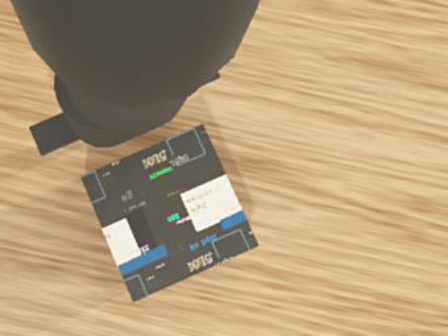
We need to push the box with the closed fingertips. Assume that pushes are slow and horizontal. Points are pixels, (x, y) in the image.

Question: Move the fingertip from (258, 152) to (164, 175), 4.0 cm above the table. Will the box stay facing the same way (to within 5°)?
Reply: No
